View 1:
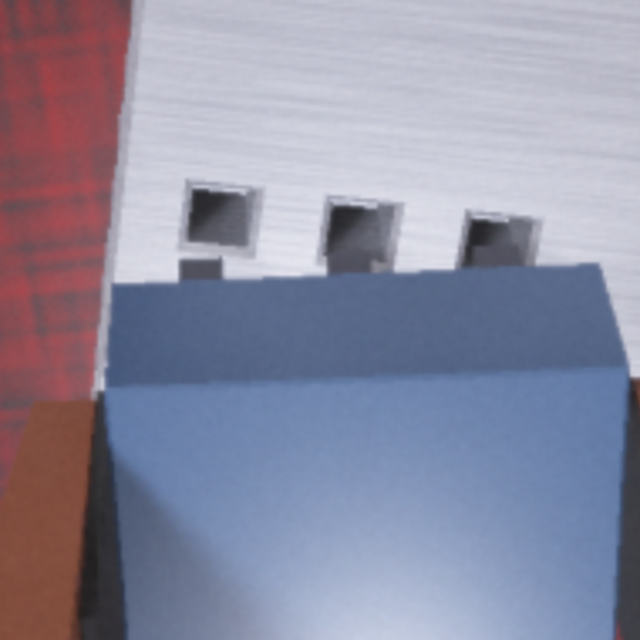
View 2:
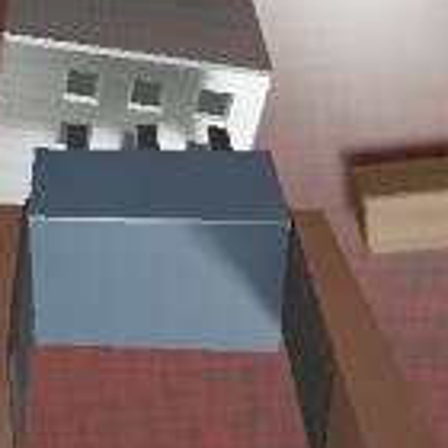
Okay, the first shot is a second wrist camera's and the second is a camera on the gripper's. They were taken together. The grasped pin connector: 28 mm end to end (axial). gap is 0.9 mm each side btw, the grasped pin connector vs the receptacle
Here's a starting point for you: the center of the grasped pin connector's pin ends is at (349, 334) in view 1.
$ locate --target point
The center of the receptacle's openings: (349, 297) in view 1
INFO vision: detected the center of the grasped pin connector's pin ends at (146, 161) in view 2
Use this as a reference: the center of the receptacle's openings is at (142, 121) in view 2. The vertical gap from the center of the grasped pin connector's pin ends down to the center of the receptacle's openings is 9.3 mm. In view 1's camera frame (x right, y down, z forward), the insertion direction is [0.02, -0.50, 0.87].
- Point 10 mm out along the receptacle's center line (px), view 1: (355, 350)
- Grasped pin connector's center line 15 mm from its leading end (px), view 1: (358, 429)
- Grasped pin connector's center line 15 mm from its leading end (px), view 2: (151, 222)
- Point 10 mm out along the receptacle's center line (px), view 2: (144, 158)
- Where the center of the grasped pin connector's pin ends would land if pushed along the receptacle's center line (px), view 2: (144, 127)
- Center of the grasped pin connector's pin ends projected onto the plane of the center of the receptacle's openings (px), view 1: (344, 284)
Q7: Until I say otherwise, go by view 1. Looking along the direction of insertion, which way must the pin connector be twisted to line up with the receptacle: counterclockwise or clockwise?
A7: clockwise
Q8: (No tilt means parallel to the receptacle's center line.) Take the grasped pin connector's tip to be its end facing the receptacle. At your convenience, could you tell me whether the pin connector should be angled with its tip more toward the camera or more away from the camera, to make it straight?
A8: Away
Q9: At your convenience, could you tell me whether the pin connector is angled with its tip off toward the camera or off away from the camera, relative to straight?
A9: Toward
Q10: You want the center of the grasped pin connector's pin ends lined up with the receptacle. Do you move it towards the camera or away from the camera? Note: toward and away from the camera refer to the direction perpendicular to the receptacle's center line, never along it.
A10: Away
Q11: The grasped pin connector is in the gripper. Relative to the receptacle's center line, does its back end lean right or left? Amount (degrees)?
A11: 0°
